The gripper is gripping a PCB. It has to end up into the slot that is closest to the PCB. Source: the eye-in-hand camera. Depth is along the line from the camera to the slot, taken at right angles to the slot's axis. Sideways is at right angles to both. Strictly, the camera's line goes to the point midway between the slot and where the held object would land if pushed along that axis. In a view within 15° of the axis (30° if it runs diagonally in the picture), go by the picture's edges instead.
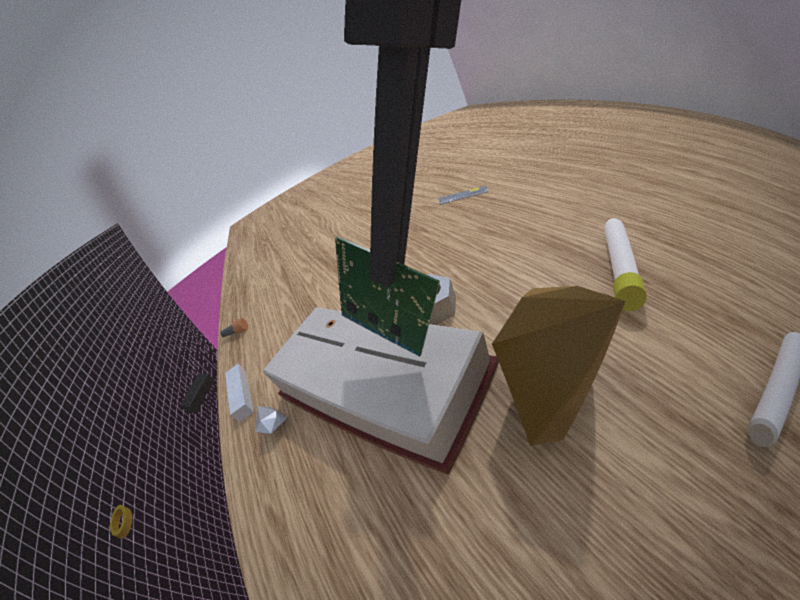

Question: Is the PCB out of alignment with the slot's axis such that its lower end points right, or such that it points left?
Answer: Left
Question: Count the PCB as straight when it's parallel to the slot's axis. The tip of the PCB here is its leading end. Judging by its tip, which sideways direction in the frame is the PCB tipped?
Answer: Left
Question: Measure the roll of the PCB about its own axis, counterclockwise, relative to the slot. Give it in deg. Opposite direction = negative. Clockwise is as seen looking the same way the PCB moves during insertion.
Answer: 0
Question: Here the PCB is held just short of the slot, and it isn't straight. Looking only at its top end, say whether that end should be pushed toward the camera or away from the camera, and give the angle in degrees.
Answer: Away from the camera, 20°
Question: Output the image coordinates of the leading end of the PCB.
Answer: (379, 334)
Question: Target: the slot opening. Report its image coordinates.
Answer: (387, 356)
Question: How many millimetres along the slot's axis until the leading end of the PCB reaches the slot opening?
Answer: 19 mm
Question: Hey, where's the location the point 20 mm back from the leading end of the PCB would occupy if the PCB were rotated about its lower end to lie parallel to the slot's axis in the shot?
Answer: (365, 309)
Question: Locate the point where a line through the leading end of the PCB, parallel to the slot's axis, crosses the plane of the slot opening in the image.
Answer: (392, 355)
